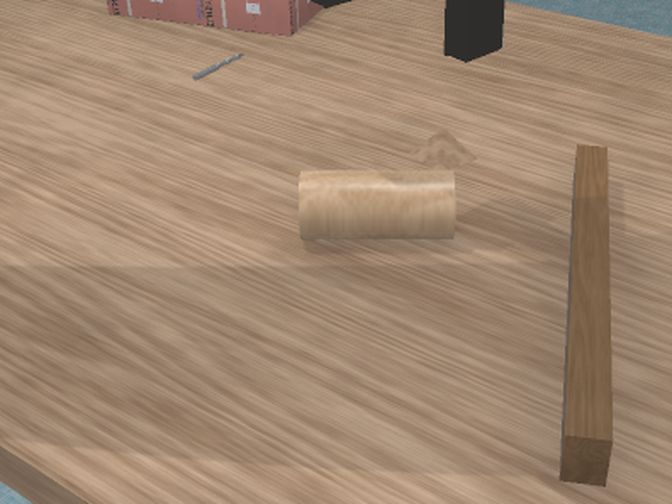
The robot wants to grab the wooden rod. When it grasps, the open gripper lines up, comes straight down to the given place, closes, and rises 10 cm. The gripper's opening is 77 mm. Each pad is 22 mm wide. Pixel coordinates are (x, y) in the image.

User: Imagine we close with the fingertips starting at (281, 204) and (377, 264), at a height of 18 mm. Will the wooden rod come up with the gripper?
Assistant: No
